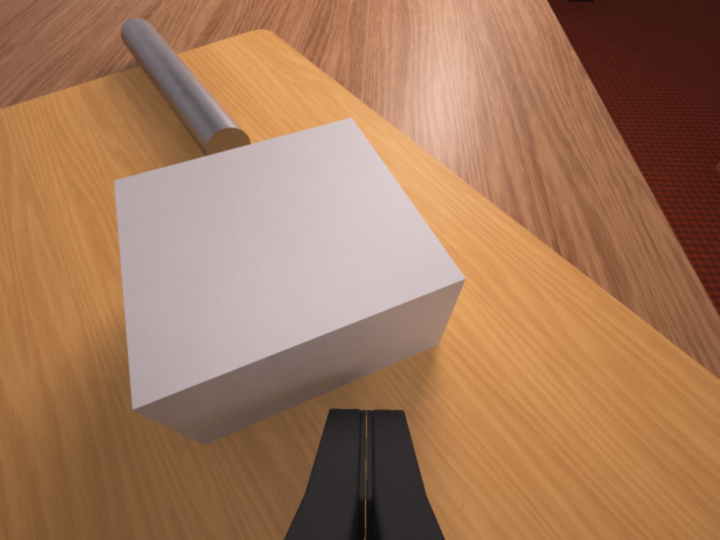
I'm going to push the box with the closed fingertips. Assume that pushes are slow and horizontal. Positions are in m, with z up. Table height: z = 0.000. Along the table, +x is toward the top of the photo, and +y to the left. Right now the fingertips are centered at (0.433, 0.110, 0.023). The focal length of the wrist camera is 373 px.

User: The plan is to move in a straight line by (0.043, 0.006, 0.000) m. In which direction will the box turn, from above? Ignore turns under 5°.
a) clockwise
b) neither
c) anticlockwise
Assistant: c

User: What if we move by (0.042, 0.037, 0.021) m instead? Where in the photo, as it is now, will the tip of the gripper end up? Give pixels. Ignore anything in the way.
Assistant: (236, 264)
